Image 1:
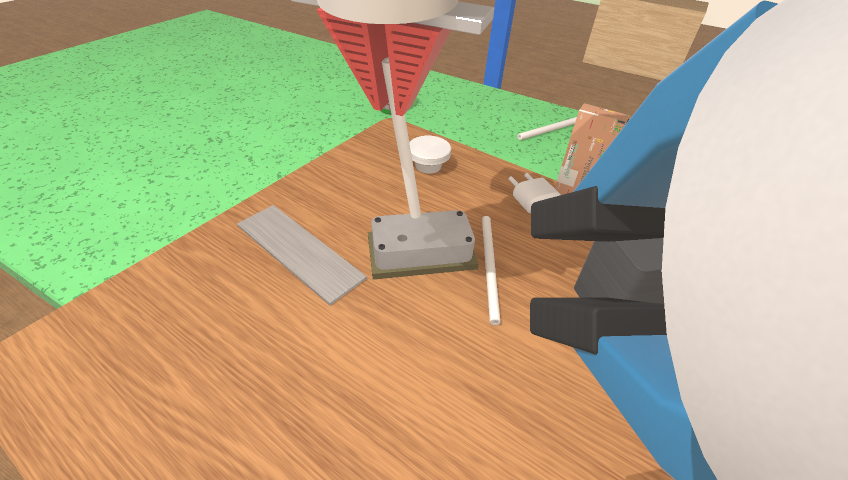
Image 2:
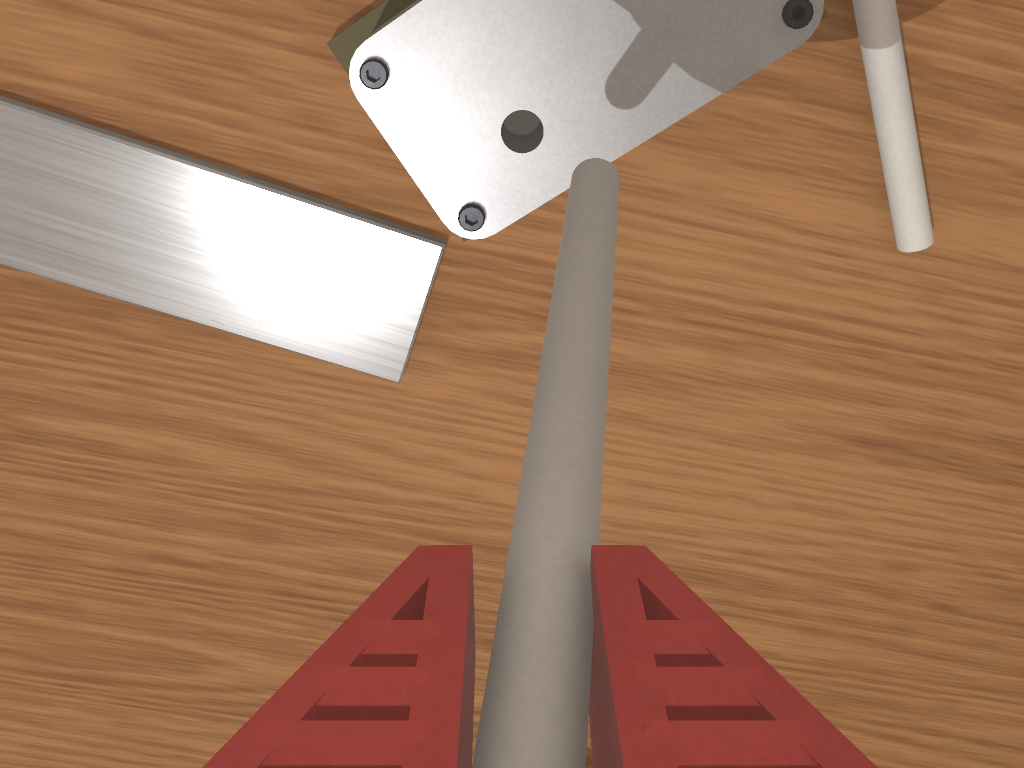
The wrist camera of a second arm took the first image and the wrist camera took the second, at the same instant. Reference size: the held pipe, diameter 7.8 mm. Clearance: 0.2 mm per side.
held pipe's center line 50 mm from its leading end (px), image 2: (577, 343)

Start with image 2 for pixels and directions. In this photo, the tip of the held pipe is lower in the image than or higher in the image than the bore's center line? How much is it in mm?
lower, 1.4 mm

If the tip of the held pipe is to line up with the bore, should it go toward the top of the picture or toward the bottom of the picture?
up
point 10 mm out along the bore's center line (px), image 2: (523, 144)
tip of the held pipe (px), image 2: (595, 181)
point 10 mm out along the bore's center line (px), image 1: (402, 228)
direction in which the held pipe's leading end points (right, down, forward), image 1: [0.11, 0.68, 0.73]
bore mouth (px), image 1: (402, 238)
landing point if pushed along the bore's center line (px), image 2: (582, 139)
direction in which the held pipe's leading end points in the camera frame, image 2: [0.12, -0.56, 0.82]
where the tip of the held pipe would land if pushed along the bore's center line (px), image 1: (414, 243)
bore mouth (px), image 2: (522, 131)

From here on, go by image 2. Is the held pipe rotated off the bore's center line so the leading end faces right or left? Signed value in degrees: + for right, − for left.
6.9

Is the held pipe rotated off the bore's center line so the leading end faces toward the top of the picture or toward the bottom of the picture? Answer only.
up

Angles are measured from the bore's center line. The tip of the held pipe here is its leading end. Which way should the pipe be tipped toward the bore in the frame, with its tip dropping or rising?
dropping
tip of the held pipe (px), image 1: (415, 214)
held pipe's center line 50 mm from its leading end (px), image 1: (406, 160)
